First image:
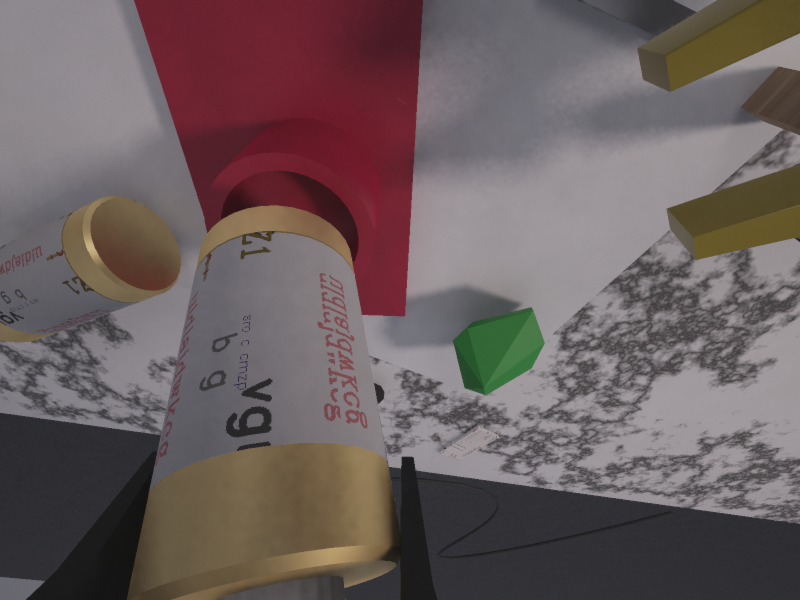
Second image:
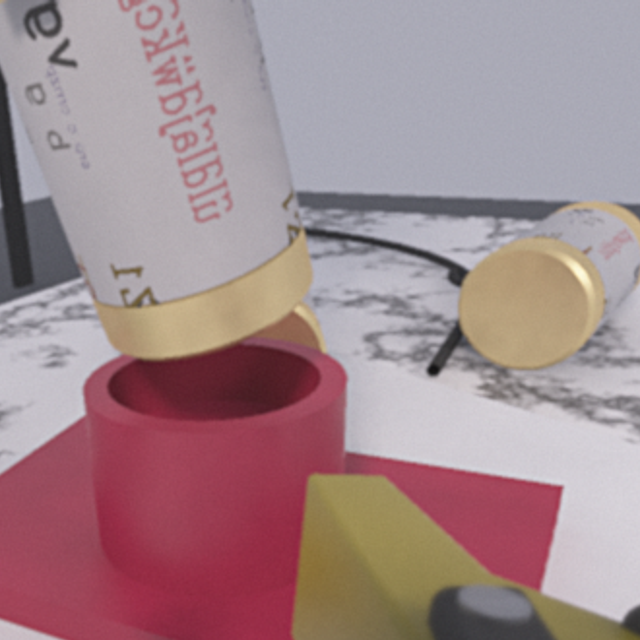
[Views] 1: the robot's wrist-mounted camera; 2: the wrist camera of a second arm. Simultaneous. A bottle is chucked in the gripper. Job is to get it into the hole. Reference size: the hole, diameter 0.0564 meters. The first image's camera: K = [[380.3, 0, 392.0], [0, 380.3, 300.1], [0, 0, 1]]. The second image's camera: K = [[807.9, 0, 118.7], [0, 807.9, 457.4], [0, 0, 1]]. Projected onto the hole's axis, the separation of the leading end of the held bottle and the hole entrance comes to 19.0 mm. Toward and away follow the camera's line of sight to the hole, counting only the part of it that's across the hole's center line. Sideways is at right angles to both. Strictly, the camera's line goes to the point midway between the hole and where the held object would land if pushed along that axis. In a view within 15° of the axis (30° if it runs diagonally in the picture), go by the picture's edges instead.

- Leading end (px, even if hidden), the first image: (279, 263)
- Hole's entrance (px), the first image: (290, 237)
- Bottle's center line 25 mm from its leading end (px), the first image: (279, 314)
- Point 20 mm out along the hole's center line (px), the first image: (278, 264)
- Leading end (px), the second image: (208, 308)
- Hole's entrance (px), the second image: (212, 377)
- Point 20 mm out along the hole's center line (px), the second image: (209, 304)
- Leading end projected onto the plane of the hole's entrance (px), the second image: (211, 378)
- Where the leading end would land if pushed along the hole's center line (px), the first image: (291, 237)
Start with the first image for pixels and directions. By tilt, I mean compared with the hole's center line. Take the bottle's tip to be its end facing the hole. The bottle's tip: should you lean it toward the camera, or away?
away
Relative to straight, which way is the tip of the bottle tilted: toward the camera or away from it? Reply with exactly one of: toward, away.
toward
